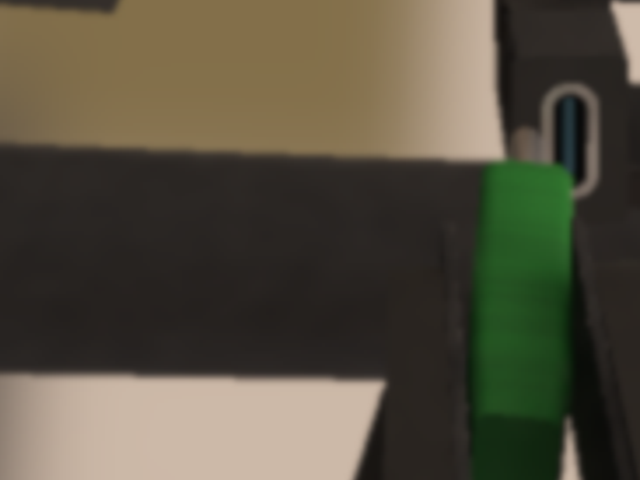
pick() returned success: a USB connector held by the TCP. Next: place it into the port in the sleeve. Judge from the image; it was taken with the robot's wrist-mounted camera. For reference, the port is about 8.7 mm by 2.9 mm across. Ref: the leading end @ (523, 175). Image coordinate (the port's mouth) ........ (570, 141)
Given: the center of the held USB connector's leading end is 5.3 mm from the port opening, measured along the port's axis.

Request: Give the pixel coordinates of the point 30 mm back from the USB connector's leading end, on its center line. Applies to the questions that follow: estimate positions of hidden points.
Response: (514, 436)
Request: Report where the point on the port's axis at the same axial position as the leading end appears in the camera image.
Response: (577, 178)
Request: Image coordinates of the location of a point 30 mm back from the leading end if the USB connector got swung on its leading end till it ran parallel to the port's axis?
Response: (566, 451)
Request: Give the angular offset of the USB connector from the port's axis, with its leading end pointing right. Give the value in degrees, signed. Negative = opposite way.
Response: 5
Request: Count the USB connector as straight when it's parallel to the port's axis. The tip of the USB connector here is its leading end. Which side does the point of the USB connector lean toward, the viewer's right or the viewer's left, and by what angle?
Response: The viewer's right, 5°
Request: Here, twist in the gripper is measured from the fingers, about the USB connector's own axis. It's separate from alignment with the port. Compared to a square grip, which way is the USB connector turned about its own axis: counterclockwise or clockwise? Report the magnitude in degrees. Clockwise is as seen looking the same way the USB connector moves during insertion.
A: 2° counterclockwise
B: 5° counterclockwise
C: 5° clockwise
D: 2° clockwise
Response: C
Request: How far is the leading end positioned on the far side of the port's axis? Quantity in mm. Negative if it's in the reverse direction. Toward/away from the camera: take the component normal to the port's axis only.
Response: -0.9
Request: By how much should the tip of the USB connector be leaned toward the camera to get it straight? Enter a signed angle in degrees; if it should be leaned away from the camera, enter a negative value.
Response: 3°
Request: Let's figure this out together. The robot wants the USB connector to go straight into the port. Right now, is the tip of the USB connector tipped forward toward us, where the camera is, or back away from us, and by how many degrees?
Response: Back away from us, 3 degrees.
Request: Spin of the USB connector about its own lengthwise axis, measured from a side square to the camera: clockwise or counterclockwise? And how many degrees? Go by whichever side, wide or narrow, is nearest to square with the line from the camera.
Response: Clockwise, 3°
